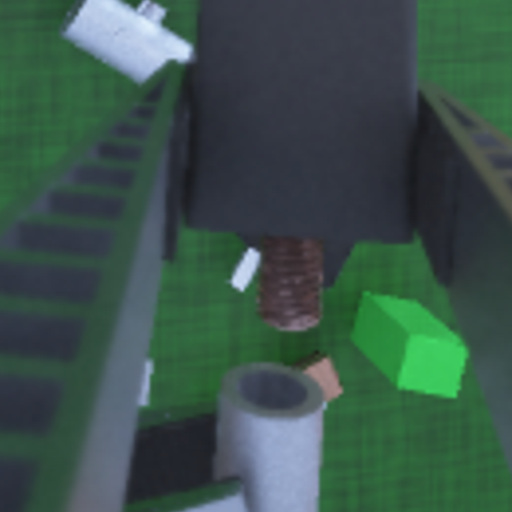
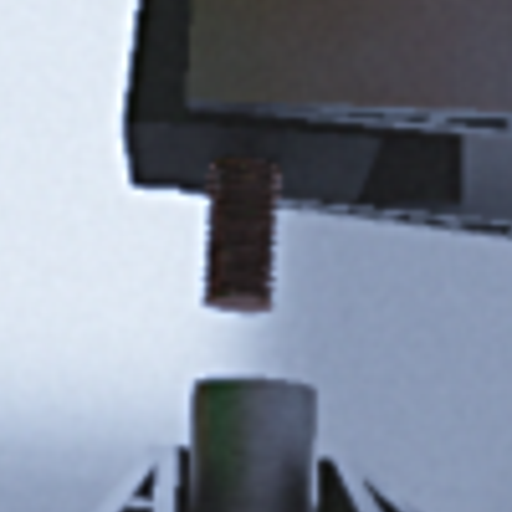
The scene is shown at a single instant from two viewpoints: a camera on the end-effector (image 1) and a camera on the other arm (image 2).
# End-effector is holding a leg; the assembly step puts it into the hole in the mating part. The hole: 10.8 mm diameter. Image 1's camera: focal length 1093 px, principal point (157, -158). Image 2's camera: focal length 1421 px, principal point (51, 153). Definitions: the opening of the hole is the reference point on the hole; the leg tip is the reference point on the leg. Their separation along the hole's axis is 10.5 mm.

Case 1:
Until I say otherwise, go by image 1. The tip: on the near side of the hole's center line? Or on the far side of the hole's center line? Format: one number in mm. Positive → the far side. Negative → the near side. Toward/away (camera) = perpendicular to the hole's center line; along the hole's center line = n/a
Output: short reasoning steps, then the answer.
Image 1: tip at (288, 315), hole at (272, 389)
Image 2: tip at (236, 307), hole at (253, 386)
Let g be the gap along the axis, d the offset away from image 1's camera, and s the offset to the right in image 1
s ≈ 1.7 mm
In image 1 it looks 10.5 mm out along the axis: 0.88 g + 0.48 d = 10.5
In image 2 it looks -2.6 mm across the axis (right is positive): -1.0 d + 0.03 s = -2.6
Solving: g = 10.5 mm, d = 2.7 mm
So: 2.7

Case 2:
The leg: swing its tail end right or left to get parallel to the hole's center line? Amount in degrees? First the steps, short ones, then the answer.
Tip at (288, 315)
30 mm back along its center line: (296, 123)
If it were straight, that would be at (301, 122)
The difference has a component of 4.2 px left
At about 6.66 px/mm, that's 4.2 / 6.66 = 0.6 mm
Its tail end leans asin(0.6 / 30) = 1° that way, so its tip points right
So: right, 1°
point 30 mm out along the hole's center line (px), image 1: (284, 195)
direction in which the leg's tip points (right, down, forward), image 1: [-0.04, 1.00, 0.06]
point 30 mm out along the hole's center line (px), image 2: (262, 161)
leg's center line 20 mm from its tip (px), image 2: (245, 160)
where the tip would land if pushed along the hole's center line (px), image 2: (233, 387)
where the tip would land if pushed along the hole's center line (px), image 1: (284, 382)
